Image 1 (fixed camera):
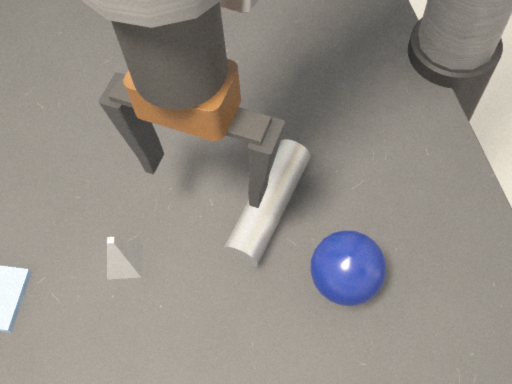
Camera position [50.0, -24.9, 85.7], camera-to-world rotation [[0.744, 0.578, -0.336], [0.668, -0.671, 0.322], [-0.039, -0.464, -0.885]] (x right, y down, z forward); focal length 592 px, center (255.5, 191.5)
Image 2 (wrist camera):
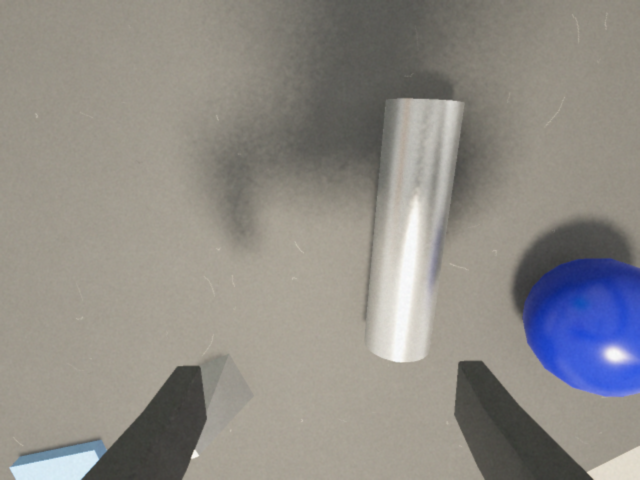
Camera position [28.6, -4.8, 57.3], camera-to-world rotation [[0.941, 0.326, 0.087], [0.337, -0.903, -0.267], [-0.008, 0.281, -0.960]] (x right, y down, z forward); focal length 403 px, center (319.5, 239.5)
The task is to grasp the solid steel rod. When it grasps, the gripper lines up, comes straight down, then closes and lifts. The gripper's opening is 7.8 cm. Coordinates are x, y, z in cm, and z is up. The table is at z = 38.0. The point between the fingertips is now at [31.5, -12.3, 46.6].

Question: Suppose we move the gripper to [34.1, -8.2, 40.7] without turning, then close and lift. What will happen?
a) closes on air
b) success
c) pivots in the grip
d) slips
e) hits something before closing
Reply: d

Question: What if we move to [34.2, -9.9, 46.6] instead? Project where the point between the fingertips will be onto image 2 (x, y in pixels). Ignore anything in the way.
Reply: [442, 355]

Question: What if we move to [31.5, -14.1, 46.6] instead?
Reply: [309, 437]

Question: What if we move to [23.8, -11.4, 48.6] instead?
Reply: [42, 319]
